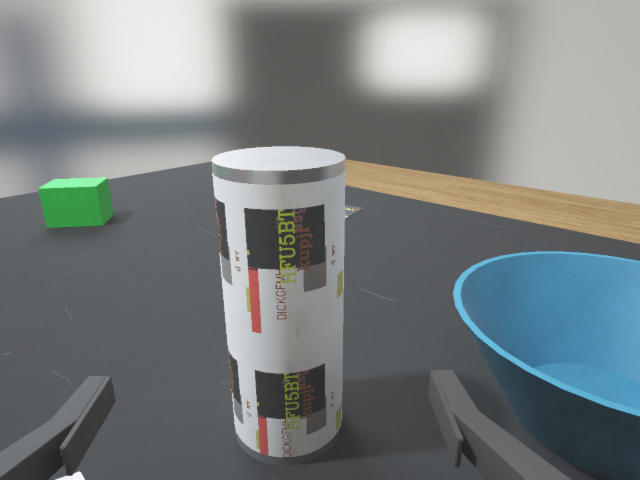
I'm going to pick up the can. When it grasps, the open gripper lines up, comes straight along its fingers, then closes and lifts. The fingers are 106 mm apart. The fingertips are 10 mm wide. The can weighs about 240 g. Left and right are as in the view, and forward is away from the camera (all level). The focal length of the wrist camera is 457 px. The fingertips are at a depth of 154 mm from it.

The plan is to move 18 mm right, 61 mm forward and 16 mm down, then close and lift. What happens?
It's held firmly, and lifts cleanly.

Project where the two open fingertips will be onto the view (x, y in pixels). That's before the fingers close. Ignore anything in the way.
(212, 332) and (435, 328)

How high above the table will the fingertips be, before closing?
51 mm

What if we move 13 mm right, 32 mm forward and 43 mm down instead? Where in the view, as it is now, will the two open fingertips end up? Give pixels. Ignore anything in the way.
(192, 421) and (434, 416)

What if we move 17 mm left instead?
(62, 388) and (378, 382)

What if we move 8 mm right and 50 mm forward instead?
(180, 313) and (421, 310)

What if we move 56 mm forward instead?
(166, 307) and (401, 303)
